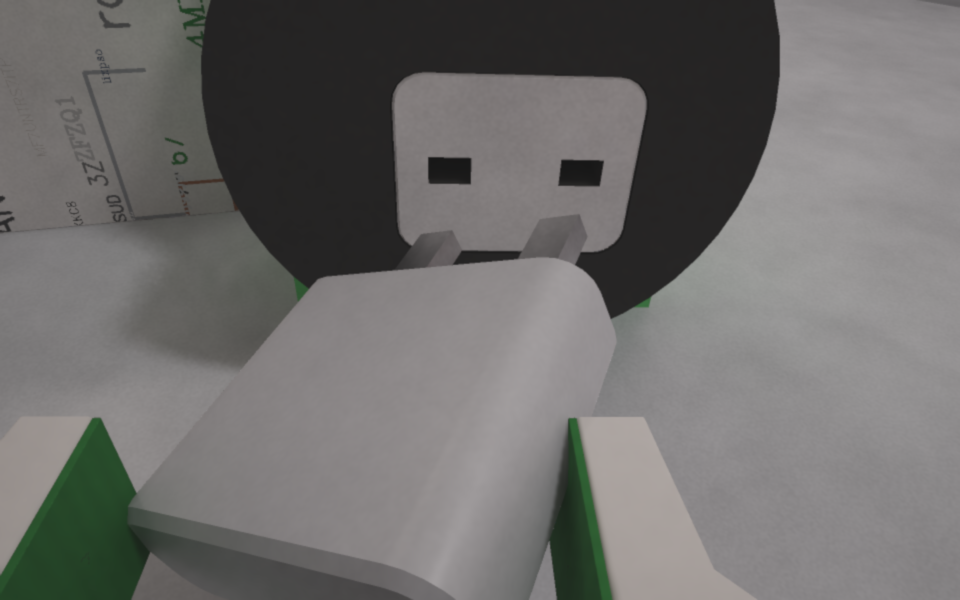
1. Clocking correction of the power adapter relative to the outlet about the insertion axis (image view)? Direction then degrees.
CW 25 deg

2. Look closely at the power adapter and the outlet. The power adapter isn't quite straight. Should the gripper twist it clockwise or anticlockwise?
clockwise

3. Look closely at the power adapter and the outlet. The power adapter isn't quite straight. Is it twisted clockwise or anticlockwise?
anticlockwise

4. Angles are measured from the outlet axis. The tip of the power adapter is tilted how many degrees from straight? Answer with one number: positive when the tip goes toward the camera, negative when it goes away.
+4°

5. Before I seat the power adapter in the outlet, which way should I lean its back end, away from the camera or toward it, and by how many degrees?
Toward the camera, by 4 degrees.

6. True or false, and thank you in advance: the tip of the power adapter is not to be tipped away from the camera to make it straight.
False

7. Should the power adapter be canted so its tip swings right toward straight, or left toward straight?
Left

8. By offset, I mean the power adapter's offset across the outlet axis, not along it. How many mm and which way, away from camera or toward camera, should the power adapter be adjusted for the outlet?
3.7 mm toward the camera.

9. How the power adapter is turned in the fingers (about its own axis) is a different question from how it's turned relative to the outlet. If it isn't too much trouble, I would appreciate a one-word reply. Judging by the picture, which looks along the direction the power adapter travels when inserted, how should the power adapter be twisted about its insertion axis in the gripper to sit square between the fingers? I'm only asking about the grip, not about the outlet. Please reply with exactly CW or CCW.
CW

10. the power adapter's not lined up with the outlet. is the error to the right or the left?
to the left

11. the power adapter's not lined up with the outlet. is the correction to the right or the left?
to the right

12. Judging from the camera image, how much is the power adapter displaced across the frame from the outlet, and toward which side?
3.8 mm toward the left
